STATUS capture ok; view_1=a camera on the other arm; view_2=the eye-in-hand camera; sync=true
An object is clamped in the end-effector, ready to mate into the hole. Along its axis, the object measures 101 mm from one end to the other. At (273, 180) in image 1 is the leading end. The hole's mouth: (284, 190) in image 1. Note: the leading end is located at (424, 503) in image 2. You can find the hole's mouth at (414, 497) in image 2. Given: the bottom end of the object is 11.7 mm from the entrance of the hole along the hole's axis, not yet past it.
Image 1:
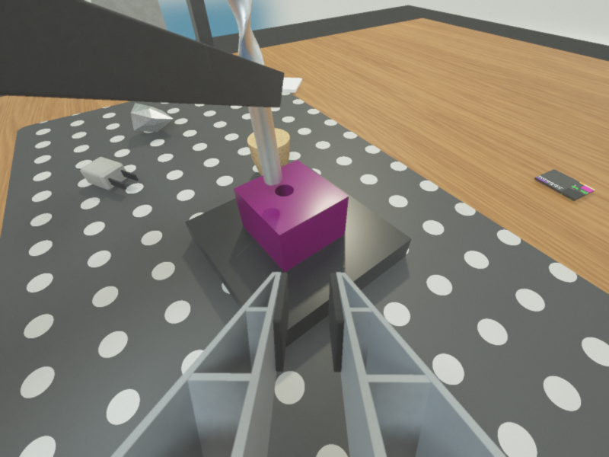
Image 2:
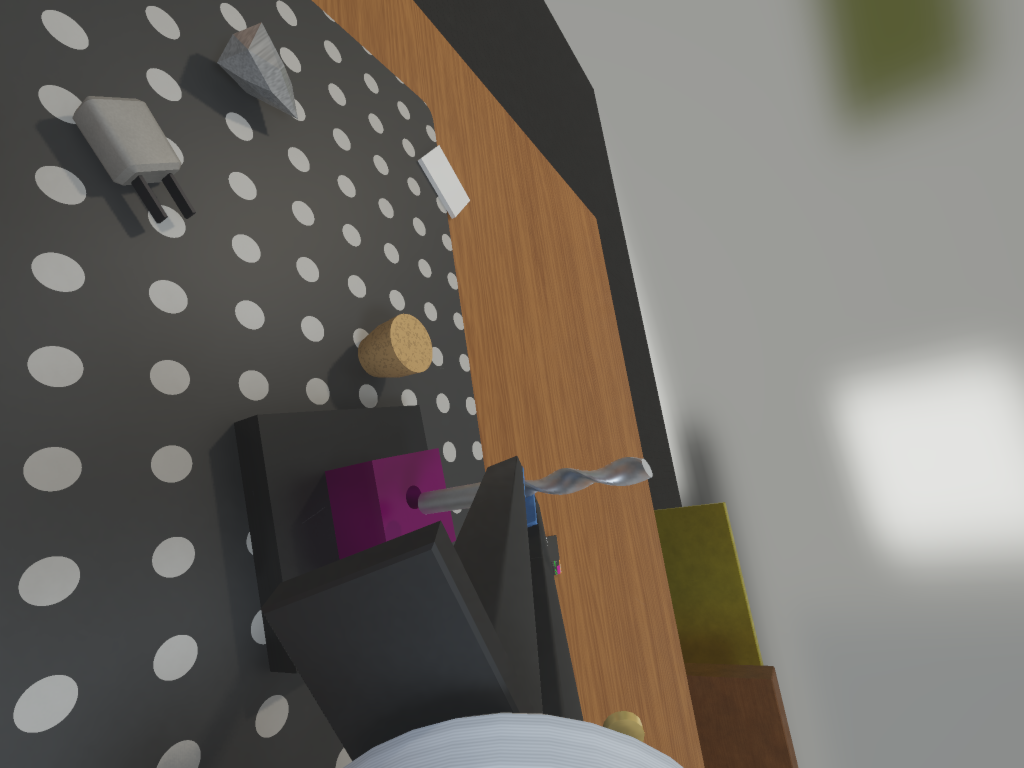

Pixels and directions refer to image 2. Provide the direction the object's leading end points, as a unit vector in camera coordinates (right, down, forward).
[-0.82, 0.24, 0.51]
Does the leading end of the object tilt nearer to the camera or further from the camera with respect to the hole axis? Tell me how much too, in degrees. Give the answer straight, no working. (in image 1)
Further, 1 degree
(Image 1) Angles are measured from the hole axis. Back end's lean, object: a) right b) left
b
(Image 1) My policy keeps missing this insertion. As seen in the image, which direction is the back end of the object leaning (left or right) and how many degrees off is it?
Left, 3 degrees
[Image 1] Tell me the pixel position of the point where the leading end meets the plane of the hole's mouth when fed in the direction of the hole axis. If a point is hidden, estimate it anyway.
(276, 198)
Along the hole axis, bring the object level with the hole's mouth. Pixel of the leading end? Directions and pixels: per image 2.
(404, 506)
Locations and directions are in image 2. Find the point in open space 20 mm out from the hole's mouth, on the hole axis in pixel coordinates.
(448, 491)
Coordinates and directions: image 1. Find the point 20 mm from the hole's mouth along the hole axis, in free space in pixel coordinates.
(281, 159)
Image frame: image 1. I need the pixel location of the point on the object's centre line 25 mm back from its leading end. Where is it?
(265, 137)
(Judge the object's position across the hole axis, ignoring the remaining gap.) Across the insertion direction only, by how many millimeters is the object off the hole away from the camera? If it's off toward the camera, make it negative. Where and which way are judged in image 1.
-6.1 mm
